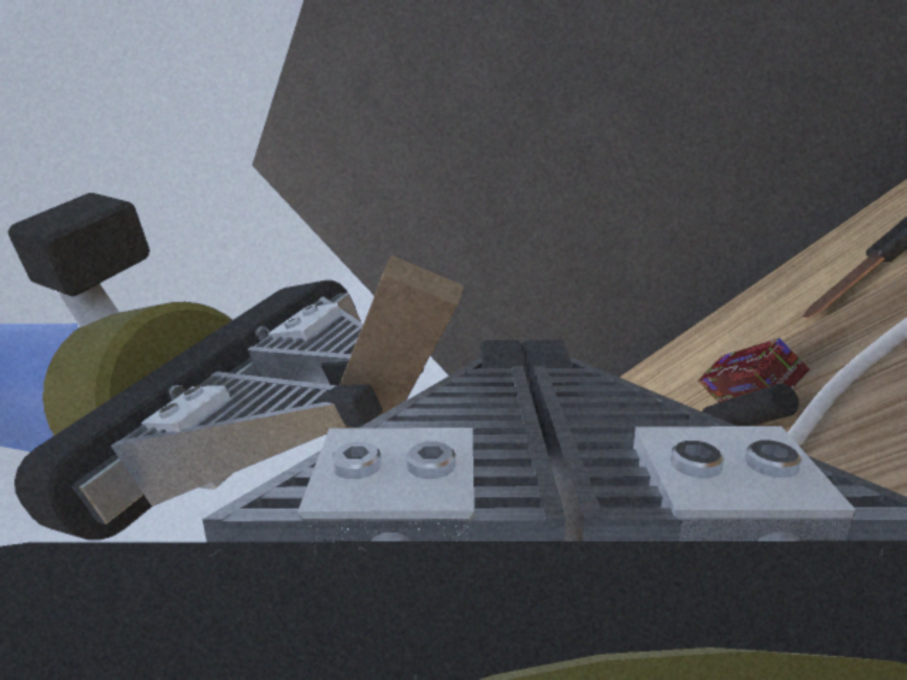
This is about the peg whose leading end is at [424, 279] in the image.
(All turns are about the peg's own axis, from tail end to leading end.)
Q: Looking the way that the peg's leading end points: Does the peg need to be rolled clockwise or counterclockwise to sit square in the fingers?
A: counterclockwise

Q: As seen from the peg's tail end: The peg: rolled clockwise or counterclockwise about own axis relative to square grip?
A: clockwise

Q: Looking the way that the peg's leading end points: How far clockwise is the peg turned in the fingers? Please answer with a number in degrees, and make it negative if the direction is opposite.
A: +21

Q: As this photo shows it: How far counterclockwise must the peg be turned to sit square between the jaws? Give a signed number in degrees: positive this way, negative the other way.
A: -21
